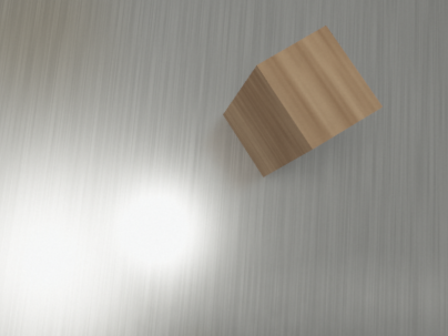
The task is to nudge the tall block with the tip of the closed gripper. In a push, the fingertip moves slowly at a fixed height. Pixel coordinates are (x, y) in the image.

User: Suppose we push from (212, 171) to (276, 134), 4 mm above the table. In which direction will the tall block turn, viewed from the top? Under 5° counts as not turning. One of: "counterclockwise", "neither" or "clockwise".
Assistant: counterclockwise
